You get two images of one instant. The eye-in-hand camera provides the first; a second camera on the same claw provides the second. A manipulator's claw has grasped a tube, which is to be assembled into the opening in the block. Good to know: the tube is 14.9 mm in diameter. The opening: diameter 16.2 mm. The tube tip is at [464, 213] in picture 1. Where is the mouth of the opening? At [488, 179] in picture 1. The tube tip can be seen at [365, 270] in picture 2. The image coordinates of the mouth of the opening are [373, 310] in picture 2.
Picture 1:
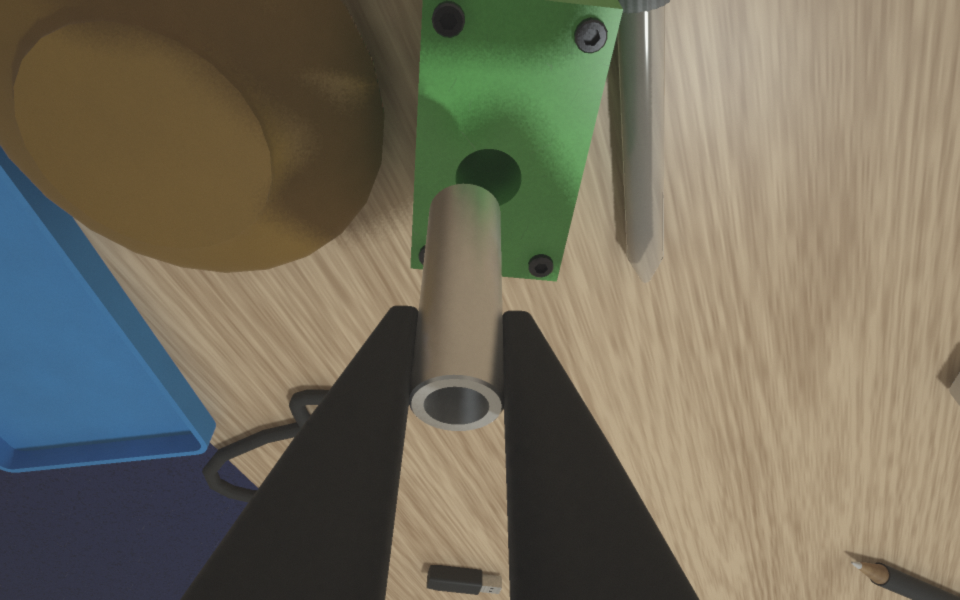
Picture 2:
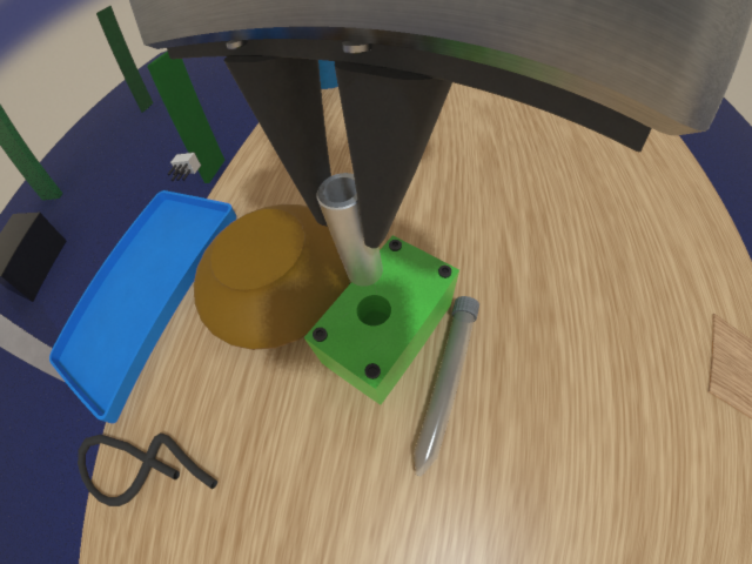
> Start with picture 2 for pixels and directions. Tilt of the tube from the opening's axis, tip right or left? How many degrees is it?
right, 3 deg
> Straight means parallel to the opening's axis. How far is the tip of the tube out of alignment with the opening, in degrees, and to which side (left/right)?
3 degrees, right
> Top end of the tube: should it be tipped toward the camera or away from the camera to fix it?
away
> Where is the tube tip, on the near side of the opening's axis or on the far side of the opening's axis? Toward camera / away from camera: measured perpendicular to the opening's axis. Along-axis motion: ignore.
far side
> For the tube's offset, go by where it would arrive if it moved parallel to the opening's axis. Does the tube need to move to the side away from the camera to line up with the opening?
No
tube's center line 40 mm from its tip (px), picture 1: [458, 362]
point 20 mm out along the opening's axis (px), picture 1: [488, 224]
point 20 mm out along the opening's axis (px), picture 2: [370, 288]
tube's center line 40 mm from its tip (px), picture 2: [346, 208]
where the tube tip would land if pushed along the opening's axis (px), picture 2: [369, 297]
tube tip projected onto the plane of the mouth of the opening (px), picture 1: [467, 160]
